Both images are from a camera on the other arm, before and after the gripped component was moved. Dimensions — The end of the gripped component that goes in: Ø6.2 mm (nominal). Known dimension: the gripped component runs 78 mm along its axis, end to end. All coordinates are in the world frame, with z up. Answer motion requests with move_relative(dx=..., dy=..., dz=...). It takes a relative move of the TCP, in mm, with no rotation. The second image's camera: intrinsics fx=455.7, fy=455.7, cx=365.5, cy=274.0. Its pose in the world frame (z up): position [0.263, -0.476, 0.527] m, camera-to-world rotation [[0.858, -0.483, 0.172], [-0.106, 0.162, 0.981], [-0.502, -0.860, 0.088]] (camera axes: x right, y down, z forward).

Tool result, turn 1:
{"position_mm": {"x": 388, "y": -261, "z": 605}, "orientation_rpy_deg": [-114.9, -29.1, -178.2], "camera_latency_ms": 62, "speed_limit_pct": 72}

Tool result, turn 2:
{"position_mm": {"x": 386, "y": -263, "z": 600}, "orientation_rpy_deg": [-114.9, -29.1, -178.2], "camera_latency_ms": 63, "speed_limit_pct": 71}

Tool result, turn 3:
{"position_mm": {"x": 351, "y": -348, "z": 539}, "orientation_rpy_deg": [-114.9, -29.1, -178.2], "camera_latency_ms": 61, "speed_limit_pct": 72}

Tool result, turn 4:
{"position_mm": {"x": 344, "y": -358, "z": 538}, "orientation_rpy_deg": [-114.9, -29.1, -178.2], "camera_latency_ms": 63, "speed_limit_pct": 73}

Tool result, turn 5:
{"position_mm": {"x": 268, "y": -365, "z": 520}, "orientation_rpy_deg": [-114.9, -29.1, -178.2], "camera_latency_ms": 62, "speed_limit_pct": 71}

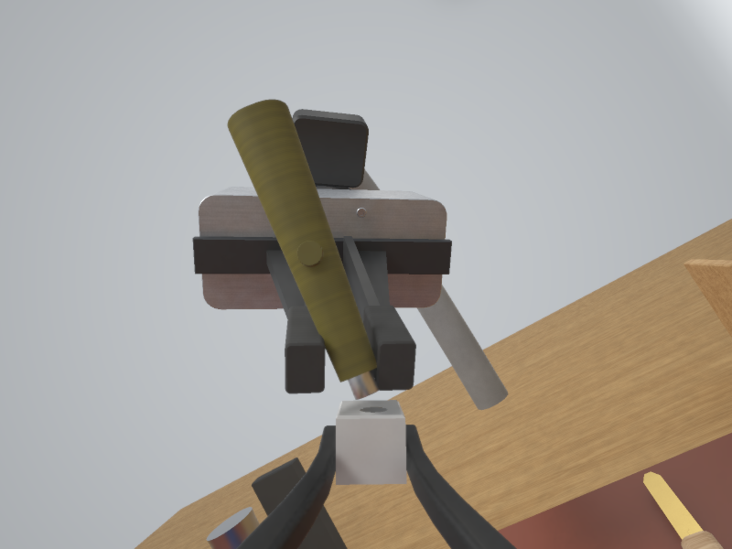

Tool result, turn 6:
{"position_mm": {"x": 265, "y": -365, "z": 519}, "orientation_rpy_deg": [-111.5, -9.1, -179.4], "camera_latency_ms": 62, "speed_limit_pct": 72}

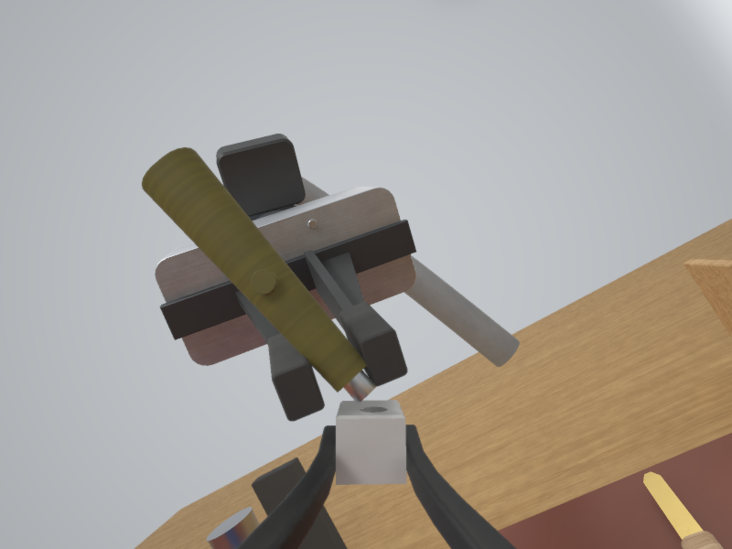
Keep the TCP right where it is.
move_relative(dx=0, dy=0, dz=0)
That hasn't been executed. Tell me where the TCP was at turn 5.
{"x": 268, "y": -365, "z": 520}
